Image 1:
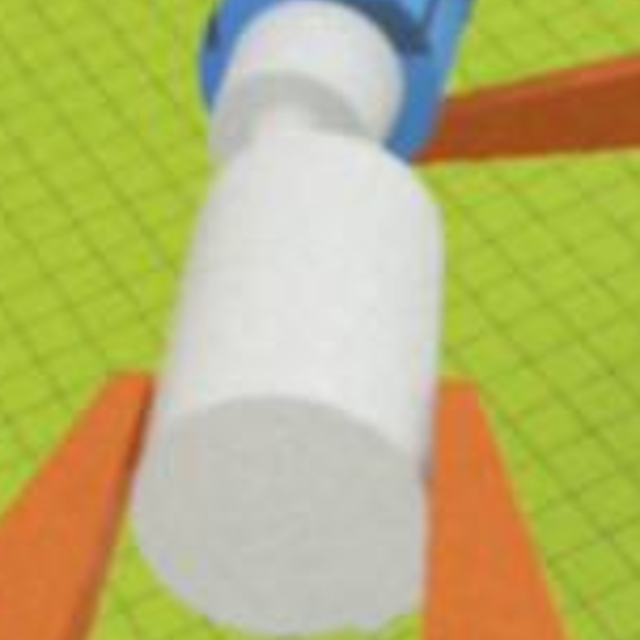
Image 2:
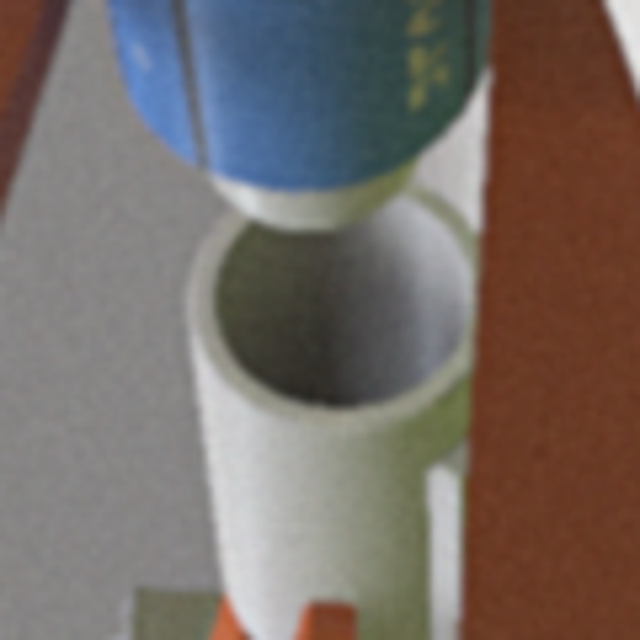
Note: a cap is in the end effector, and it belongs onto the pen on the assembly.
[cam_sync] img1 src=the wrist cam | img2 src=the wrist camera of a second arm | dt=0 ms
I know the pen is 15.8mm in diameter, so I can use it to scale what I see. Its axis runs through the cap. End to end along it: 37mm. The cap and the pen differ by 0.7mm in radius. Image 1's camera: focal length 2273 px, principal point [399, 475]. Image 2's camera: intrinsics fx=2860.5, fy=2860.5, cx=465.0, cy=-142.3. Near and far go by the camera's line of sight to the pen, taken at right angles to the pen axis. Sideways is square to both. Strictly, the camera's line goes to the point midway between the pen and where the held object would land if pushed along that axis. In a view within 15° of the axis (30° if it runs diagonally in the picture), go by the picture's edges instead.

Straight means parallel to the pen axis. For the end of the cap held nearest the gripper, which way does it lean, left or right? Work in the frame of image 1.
right
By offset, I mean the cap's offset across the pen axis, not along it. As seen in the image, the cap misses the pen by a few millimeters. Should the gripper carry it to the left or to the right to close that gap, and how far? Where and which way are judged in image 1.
To the left, 5.3 mm
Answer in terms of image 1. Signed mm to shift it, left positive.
5.3 mm
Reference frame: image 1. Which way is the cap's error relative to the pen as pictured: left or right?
Right
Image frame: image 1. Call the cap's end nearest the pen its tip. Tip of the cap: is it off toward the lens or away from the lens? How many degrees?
Away from the lens, 2°
